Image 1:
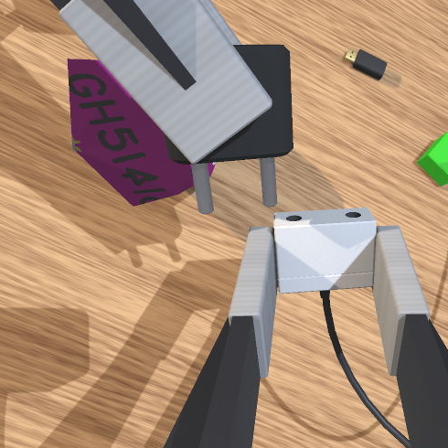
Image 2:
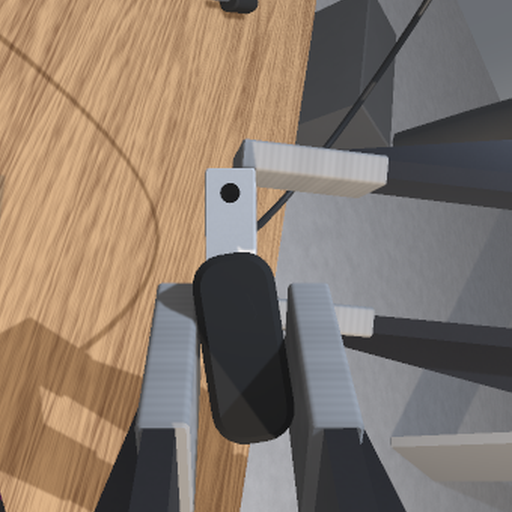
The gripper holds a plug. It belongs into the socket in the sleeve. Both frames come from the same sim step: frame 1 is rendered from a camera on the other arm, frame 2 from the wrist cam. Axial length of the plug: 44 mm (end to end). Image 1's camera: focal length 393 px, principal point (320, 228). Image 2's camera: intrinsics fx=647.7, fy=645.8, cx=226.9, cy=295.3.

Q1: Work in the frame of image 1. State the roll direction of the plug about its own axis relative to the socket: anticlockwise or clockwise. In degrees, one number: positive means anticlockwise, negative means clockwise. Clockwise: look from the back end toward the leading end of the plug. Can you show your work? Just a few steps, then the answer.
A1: Across its leading end, its midline runs from (199, 212) to (277, 204)
Matched to the socket, that would run from (199, 210) to (277, 206)
So it's rolled about 9° anticlockwise
So: 9

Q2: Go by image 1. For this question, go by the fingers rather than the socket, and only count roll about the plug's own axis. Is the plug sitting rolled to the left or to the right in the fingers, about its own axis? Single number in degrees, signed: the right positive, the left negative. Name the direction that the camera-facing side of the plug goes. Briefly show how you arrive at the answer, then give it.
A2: Across its leading end, its midline runs from (199, 212) to (277, 204)
Square in the fingers, that would run from (199, 210) to (277, 206)
So it's rolled about 9° to the right
So: 9

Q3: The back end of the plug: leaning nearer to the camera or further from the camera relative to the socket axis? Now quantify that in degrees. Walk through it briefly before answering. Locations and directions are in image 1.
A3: Leading end at (238, 208)
20 mm back along its center line: (231, 142)
If it were straight, that would be at (231, 141)
The difference has a component of 1.0 px nearer to the camera
At about 0.78 px/mm, that's 1.0 / 0.78 = 1.3 mm
Its back end leans asin(1.3 / 20) = 4° that way, so its leading end points further from the camera
So: nearer, 4°

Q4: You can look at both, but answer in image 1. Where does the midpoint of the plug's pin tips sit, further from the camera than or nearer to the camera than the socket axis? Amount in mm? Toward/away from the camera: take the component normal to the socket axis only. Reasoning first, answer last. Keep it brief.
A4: Leading end at (238, 208), socket at (323, 216)
Gap along the axis ≈ 5.2 mm
Pushed straight in, it lands at (240, 224)
Its miss has a component of 2.9 px nearer to the camera
Scale that way ≈ 1.2 px/mm
Offset = 2.9 / 1.2 = 2.4 mm
So: nearer, 2.4 mm
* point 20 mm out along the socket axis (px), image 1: (322, 154)
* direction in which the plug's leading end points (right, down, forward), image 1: [0.01, 0.89, 0.45]
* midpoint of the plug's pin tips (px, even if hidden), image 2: (238, 334)
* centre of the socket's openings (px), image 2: (230, 230)
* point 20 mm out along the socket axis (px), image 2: (225, 221)
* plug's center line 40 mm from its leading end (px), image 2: (242, 346)
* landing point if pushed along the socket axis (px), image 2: (239, 333)
